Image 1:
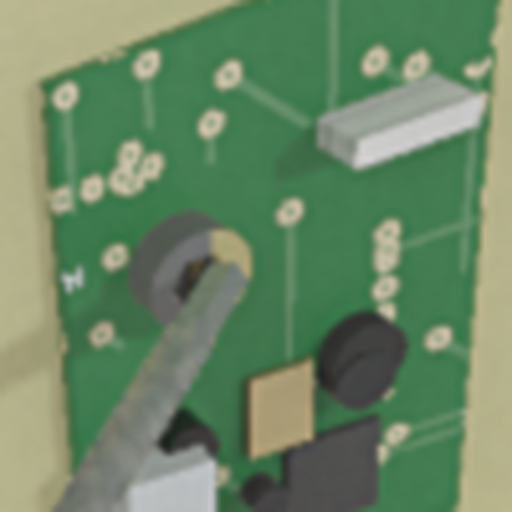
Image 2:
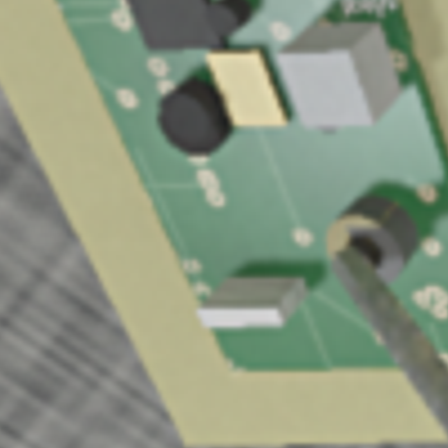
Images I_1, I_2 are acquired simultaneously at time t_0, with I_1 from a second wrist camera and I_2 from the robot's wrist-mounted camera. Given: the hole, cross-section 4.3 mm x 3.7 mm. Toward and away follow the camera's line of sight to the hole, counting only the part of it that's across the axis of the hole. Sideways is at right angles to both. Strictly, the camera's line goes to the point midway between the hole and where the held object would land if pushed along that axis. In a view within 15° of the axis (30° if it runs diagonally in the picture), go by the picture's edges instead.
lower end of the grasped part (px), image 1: x=223, y=282
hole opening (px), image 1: x=200, y=281
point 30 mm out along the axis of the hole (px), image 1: x=354, y=410
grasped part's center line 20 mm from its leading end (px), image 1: x=152, y=398
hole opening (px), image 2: x=364, y=252
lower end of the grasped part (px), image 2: x=348, y=262
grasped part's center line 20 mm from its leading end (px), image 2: x=400, y=334
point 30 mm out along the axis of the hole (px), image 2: x=255, y=390
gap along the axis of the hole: 2 mm
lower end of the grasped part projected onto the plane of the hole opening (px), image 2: x=355, y=254
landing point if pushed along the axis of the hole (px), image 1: x=214, y=274
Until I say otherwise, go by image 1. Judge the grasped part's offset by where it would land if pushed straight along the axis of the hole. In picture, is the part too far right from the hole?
Yes
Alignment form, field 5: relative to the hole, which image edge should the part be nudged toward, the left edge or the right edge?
Left edge
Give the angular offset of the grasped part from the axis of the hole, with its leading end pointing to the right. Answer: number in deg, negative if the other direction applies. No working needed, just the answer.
32
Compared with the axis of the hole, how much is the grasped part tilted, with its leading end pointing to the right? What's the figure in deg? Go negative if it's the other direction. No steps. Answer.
32
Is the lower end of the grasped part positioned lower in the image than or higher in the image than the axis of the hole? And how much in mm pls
1 mm higher
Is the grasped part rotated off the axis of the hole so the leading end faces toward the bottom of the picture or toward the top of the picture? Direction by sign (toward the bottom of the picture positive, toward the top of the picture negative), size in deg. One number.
-11
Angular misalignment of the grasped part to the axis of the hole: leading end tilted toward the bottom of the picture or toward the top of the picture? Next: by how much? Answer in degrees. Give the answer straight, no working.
11° up
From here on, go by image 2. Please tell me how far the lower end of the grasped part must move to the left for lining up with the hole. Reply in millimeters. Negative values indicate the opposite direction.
-1
